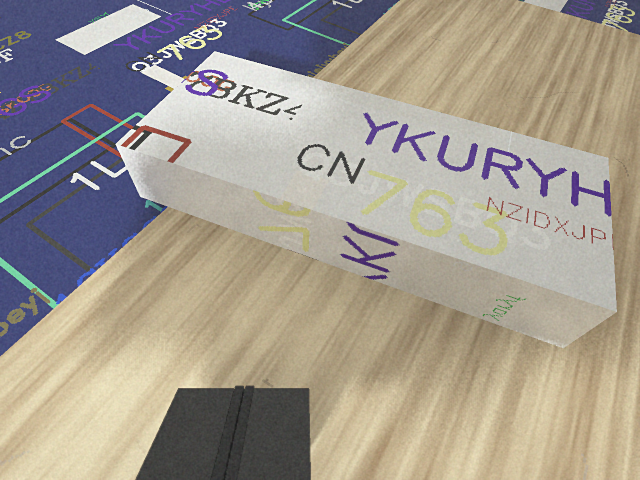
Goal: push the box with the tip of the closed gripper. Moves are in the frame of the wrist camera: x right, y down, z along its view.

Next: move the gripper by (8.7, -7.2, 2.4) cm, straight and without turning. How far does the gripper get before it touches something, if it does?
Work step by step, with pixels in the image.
Path of the gripper's tip: (246, 425) to (610, 95)
Height above the table: 0.9 cm to 3.6 cm
After 4.9 cm, a finger hits the box at (475, 264).
Answer: About 4.9 cm

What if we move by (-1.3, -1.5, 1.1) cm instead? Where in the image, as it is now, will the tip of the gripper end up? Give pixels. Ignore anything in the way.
(194, 332)
